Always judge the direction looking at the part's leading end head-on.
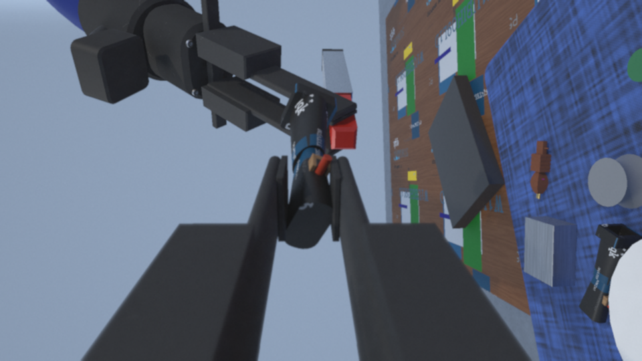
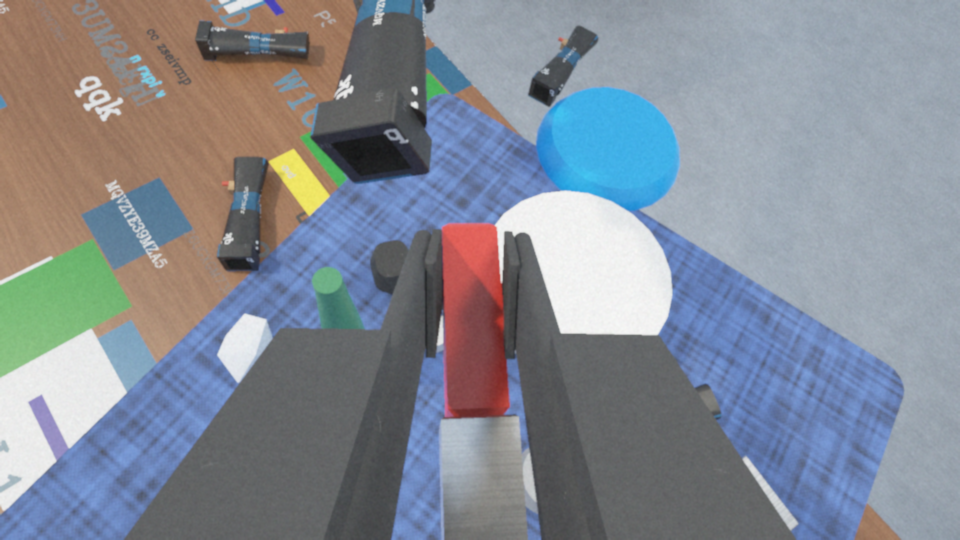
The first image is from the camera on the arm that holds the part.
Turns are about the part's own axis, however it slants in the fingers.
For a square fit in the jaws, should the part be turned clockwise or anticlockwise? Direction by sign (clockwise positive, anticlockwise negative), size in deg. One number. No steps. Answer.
+23
